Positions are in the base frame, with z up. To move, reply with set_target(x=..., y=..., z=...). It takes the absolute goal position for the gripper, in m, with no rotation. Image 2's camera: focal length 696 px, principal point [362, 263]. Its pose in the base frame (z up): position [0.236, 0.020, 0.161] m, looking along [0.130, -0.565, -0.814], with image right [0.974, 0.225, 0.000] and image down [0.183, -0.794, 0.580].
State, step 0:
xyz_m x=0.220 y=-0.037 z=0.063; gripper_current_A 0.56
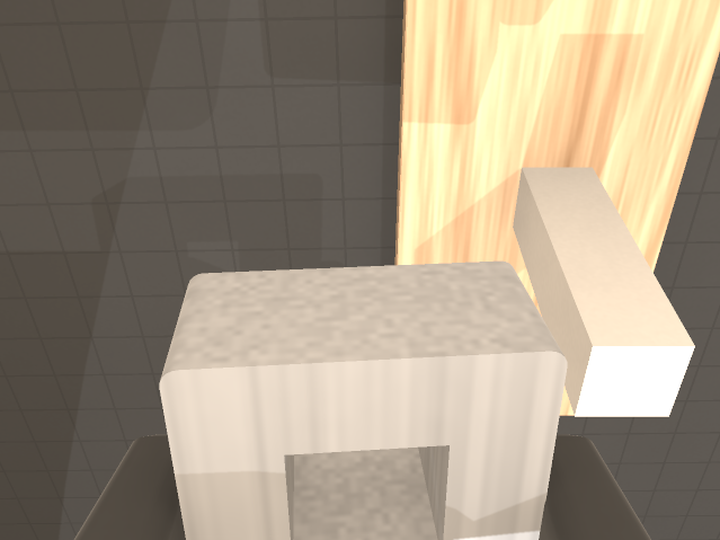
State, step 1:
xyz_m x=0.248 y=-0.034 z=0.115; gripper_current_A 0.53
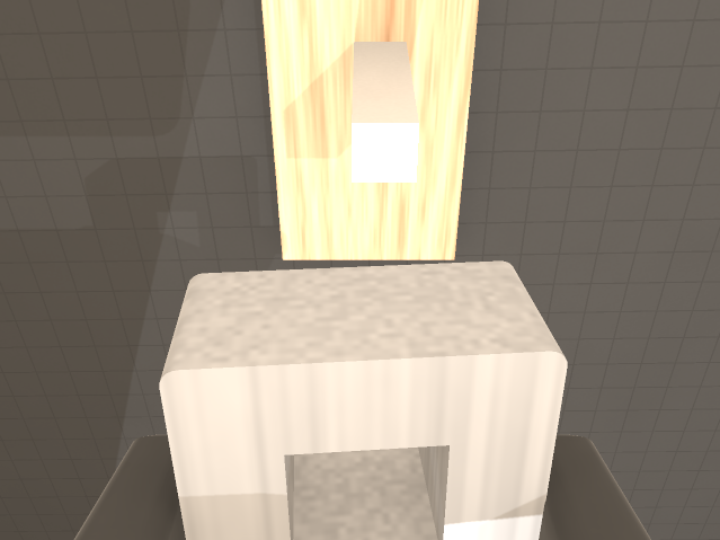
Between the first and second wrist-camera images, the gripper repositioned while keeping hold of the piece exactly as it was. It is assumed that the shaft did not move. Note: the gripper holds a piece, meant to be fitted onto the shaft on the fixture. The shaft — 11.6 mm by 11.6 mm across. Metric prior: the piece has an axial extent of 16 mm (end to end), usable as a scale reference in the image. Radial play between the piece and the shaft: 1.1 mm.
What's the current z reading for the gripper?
0.115
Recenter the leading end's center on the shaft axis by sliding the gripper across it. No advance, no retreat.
set_target(x=0.253, y=-0.033, z=0.115)
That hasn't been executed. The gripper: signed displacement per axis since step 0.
x=0.028 y=0.003 z=0.052
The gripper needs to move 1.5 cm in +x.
set_target(x=0.263, y=-0.034, z=0.115)
